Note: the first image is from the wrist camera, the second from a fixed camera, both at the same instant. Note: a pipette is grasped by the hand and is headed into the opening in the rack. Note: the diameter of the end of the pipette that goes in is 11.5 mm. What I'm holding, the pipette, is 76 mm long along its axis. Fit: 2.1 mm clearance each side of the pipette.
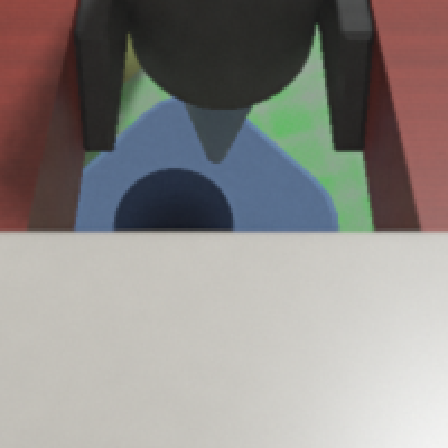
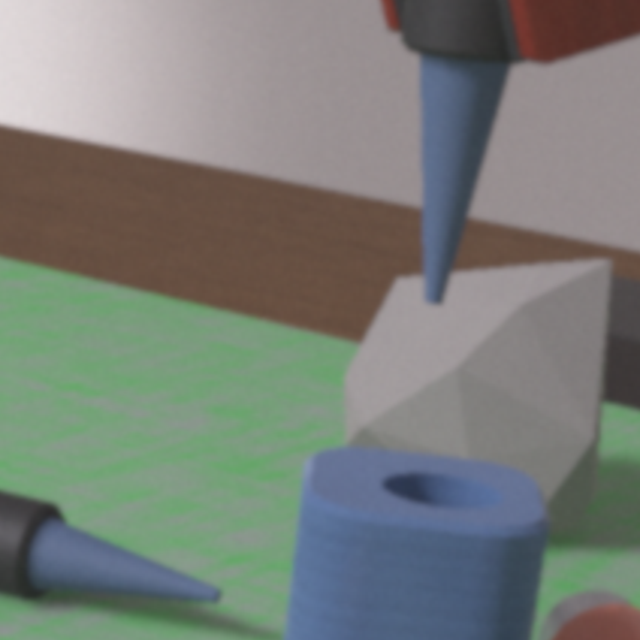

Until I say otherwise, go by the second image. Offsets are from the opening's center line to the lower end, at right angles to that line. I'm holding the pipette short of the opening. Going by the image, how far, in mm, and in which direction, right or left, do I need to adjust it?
4 mm, right
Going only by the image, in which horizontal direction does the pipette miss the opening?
Leftward
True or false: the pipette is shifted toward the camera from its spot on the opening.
False
